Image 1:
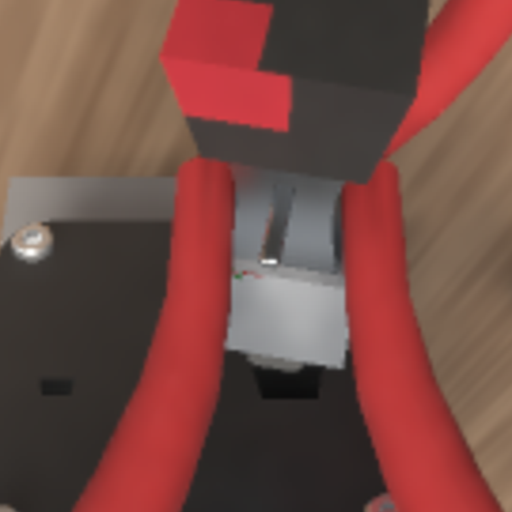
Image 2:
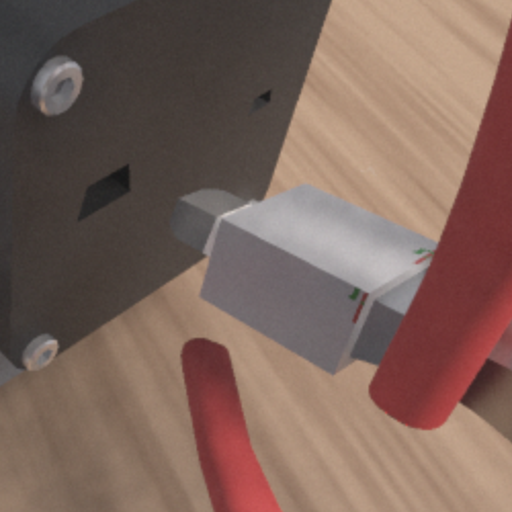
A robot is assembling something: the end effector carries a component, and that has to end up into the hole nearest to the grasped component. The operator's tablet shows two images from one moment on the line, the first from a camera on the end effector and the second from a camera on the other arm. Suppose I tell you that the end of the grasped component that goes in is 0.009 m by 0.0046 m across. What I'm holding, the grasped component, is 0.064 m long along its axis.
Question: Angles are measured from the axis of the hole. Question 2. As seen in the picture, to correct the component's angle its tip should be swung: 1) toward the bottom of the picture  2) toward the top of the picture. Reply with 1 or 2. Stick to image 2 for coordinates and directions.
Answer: 2
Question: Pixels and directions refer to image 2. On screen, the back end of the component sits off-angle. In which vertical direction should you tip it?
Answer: Down
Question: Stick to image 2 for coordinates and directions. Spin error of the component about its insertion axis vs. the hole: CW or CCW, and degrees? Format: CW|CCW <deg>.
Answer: CW 14
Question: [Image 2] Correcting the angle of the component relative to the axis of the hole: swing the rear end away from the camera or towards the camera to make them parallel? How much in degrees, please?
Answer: away, 4 degrees
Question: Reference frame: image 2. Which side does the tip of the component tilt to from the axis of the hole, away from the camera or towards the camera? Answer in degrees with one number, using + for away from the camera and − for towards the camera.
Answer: 4
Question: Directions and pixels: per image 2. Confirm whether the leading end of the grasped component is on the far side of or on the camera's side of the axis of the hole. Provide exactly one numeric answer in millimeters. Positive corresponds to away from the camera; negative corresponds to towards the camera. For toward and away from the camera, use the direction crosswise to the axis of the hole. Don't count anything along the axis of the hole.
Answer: -1.1
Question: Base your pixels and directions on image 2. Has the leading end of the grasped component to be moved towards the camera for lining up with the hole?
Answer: no
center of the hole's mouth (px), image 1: [288, 382]
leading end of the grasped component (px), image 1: [276, 357]
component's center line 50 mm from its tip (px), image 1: [294, 114]
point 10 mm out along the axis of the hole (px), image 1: [294, 340]
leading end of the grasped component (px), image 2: [187, 205]
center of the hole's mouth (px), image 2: [106, 191]
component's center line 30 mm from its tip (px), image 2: [402, 315]
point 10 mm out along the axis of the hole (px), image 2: [158, 230]
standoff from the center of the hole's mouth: 11.7 mm
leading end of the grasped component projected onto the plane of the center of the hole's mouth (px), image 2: [124, 159]
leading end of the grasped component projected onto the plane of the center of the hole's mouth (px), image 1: [270, 406]
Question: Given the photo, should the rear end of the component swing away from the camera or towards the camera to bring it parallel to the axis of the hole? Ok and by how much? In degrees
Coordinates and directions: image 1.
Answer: away, 8 degrees
